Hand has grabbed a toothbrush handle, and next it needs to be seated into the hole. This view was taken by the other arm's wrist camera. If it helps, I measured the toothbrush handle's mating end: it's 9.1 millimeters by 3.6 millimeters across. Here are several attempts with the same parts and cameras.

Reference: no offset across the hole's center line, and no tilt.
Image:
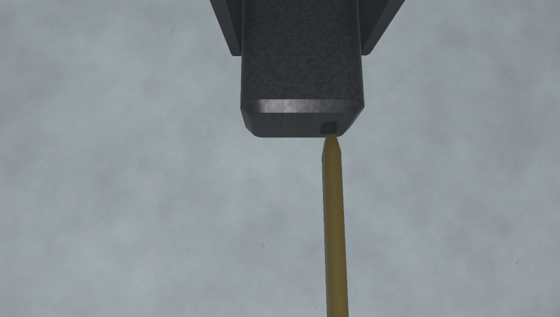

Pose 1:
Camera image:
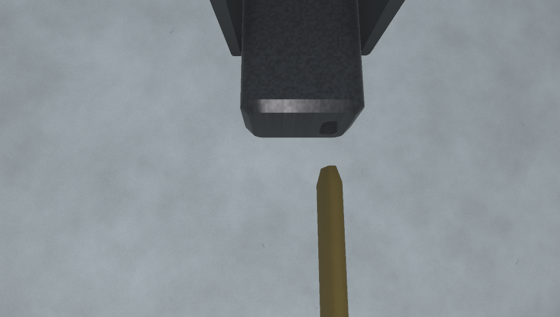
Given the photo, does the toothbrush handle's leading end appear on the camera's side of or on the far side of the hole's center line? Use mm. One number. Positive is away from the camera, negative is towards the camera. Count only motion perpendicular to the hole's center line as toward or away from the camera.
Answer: +2.4
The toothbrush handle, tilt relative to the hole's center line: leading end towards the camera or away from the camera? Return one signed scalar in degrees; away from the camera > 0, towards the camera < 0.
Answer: 0
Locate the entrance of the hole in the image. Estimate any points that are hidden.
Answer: [329, 128]
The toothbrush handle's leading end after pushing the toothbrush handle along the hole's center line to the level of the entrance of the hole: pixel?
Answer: [326, 131]
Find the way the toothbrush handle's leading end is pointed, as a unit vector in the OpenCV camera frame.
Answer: [0.00, -0.98, 0.22]

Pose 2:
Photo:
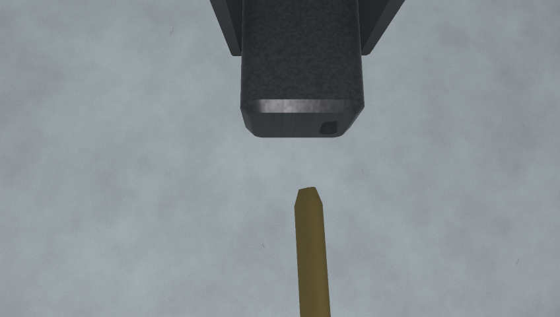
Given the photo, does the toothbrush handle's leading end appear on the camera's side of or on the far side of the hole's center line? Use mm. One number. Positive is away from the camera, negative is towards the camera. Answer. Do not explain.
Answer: +4.0
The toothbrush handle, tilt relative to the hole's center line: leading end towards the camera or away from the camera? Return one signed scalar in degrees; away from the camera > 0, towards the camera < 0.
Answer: 0
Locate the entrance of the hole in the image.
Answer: [329, 128]
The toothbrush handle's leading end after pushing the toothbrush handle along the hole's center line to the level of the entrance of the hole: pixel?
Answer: [305, 134]
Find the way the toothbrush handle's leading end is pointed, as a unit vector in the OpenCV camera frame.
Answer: [-0.04, -0.98, 0.22]

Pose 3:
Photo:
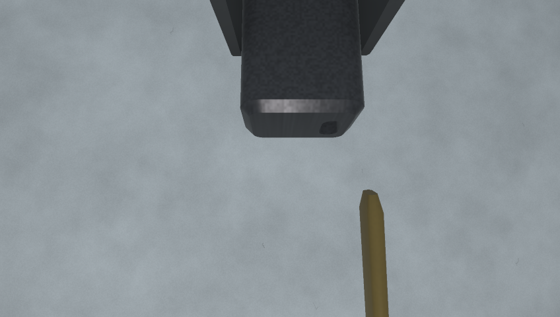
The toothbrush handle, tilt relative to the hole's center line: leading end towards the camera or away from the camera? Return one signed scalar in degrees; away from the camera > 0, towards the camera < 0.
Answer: -20
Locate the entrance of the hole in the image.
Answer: [329, 128]
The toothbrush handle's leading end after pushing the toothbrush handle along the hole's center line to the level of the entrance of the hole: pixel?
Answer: [365, 126]
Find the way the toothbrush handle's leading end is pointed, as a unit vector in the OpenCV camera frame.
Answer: [-0.09, -0.99, -0.12]

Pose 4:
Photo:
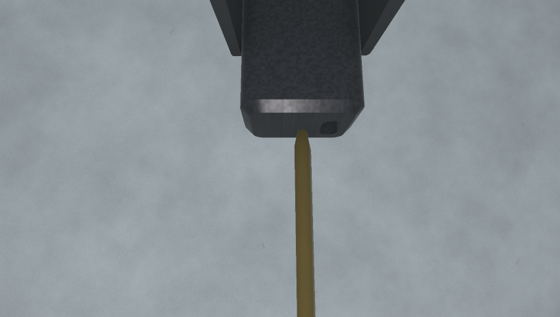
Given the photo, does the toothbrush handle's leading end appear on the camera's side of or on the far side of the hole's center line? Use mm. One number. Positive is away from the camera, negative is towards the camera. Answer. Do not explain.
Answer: +2.6
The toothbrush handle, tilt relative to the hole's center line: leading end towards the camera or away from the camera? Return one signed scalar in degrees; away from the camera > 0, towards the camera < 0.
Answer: 0
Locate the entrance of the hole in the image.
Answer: [329, 128]
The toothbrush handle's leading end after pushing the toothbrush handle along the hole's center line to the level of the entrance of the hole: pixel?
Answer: [302, 132]
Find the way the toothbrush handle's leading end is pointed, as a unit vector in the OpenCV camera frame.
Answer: [-0.01, -0.98, 0.21]
